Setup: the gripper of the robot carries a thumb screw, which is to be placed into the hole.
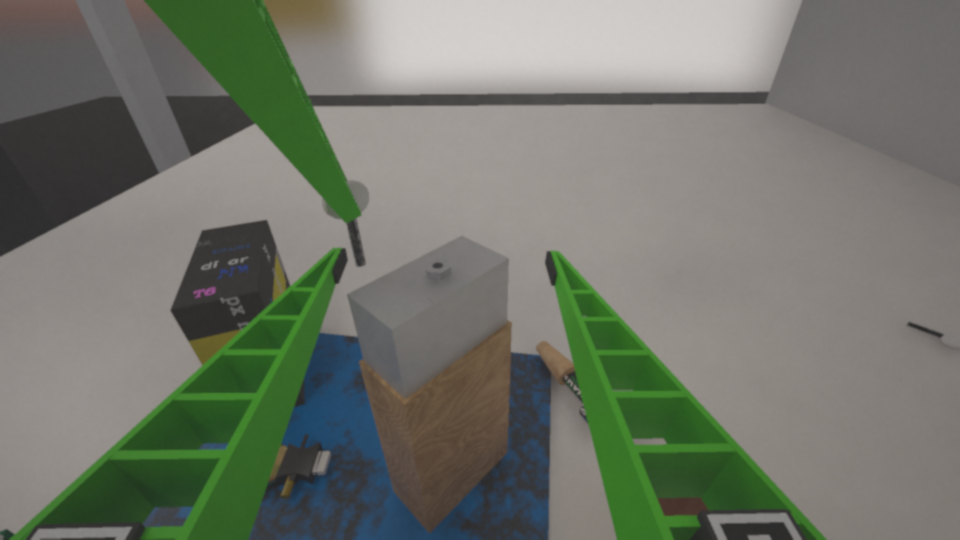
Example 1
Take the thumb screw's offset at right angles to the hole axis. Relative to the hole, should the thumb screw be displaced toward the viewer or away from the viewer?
Toward the viewer
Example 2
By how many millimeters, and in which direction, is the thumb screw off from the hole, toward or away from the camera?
7.2 mm away from the camera
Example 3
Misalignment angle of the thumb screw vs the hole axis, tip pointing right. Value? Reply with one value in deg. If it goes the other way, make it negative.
0
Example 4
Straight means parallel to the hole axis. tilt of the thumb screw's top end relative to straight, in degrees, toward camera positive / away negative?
-4°
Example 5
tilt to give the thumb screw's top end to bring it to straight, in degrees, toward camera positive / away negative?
+4°
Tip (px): (360, 264)
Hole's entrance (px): (437, 265)
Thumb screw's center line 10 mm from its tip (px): (355, 240)
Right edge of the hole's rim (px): (443, 264)
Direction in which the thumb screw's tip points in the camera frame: [0.04, 0.86, 0.51]
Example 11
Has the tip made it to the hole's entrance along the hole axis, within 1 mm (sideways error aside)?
Yes
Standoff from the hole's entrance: 0.0007 m
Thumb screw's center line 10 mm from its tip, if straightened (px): (355, 241)
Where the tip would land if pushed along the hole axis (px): (361, 266)
